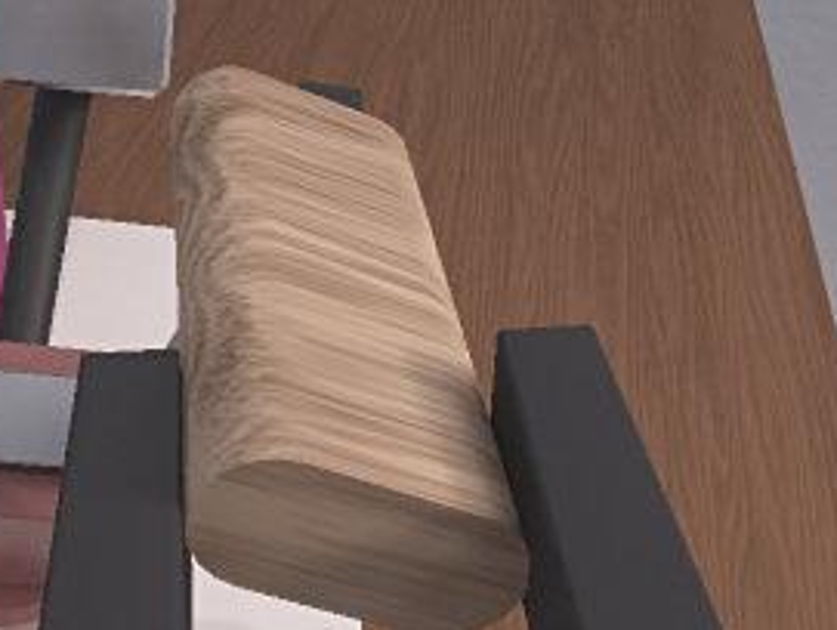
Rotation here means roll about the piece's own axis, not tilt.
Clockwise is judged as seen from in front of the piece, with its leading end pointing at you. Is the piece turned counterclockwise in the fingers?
yes
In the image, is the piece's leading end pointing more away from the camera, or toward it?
away
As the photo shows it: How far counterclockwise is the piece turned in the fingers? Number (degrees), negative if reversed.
-26
